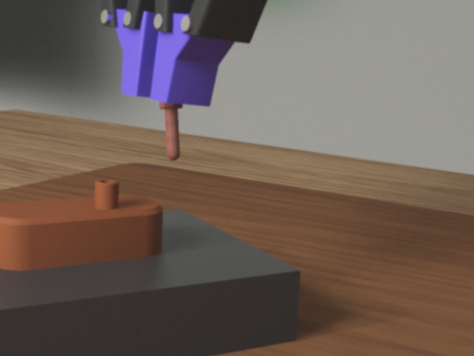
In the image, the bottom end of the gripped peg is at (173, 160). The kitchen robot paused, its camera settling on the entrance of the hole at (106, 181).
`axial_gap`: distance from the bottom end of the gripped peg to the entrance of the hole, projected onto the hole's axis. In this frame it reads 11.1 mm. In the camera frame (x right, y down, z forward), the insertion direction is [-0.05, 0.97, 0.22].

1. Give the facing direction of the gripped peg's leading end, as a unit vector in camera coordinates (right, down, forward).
[0.05, 1.00, 0.05]

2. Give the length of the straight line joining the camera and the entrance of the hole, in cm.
31.8 cm

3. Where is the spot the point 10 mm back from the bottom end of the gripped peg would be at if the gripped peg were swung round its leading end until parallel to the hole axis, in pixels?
(174, 130)

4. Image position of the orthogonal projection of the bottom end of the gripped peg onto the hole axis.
(107, 150)

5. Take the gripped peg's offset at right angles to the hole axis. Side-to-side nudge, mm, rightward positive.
-22.7 mm

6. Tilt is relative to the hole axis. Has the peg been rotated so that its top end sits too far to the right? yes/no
no

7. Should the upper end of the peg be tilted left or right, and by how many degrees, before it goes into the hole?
Right, 4.0 degrees

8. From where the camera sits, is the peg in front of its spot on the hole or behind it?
in front

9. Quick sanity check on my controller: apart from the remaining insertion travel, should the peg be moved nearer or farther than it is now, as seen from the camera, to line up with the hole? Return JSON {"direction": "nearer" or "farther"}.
{"direction": "farther"}

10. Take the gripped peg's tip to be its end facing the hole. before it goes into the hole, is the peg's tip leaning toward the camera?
yes

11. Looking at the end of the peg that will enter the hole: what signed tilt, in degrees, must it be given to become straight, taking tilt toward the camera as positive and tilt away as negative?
-10.4°
